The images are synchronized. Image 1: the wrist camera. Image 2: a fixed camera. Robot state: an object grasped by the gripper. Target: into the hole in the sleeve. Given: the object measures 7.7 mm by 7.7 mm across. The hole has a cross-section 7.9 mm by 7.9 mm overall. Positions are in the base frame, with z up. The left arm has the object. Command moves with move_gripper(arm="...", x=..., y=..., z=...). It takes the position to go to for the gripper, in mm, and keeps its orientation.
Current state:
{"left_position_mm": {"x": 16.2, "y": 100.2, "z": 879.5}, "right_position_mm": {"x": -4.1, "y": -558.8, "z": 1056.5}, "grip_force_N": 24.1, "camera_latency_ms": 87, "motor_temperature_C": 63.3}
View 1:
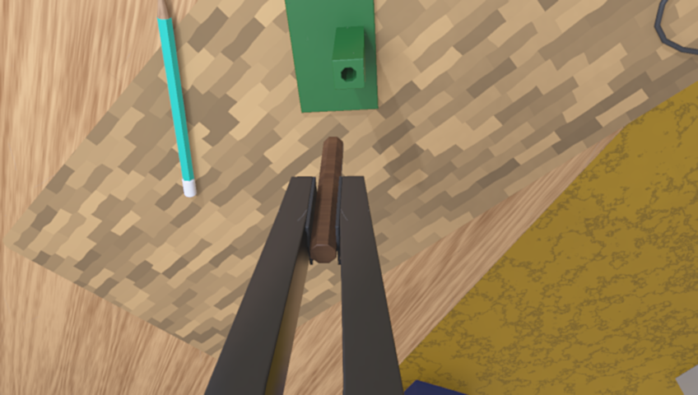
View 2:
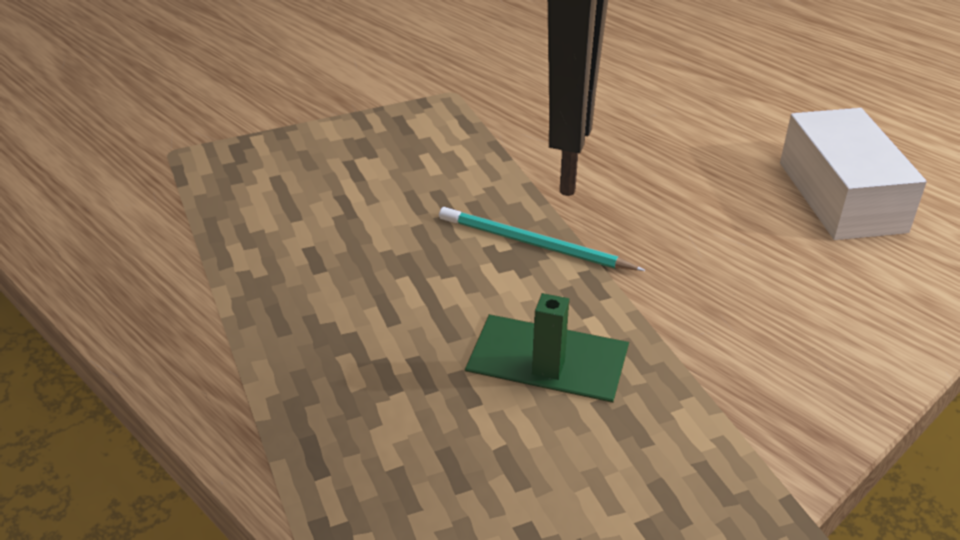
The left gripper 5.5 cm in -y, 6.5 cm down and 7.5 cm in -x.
move_gripper(arm="left", x=-58.8, y=45.2, z=814.5)
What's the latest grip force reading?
24.1 N
